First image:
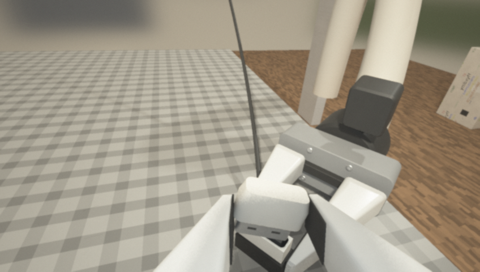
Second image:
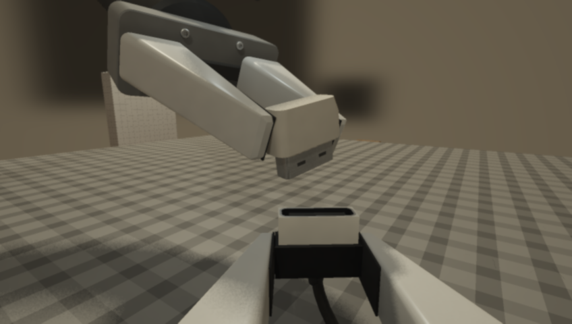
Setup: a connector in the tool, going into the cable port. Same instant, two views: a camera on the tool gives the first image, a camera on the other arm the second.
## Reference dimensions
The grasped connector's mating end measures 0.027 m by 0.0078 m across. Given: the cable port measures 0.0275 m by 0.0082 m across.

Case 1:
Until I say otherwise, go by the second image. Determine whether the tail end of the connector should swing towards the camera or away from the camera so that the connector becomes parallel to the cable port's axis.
Away

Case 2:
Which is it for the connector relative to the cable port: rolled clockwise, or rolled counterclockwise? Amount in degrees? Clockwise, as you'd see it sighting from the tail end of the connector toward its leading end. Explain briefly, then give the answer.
Across its leading end, its midline runs from [281, 178] to [328, 156]
Matched to the cable port, that would run from [274, 170] to [338, 163]
So it's rolled about 38° counterclockwise
Answer: Counterclockwise, 38°

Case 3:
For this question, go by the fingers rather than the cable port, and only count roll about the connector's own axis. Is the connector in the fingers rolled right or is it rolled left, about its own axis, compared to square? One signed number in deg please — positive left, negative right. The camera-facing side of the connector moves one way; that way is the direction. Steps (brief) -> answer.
Across its leading end, its midline runs from [281, 178] to [328, 156]
Square in the fingers, that would run from [281, 178] to [328, 157]
So it's rolled about 1° right
Answer: -1

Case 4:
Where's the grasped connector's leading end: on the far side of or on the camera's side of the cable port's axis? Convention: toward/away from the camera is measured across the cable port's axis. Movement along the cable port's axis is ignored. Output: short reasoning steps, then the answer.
The second image: leading end at [306, 166], cable port at [317, 211]
The first image: leading end at [260, 230], cable port at [265, 229]
Let g be the gap along the axis, d the offset away from the second image's camera, and s the offset to the right in the second image
s ≈ -4.6 mm
In the second image it looks 18.3 mm out along the axis: 0.93 g + 0.36 d + 0.01 s = 18.3
In the first image it looks -0.7 mm out along the axis: 0.6 g - 0.68 d + 0.43 s = -0.7
Solving: g = 15.2 mm, d = 11.6 mm
Answer: Far side

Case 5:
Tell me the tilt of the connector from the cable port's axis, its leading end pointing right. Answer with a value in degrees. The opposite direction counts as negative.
5

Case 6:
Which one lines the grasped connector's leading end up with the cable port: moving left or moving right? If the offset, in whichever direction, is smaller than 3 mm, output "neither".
Right

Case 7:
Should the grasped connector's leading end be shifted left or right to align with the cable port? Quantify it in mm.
Right, 4.6 mm
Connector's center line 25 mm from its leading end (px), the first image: [276, 193]
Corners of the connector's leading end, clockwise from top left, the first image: [234, 219], [284, 228], [287, 241], [234, 232]
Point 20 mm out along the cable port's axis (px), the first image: [269, 206]
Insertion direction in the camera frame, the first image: [-0.04, 0.84, 0.54]
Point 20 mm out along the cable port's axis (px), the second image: [318, 160]
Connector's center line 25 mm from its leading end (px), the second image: [301, 107]
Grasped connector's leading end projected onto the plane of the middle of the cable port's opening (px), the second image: [305, 201]
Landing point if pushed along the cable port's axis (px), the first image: [258, 248]
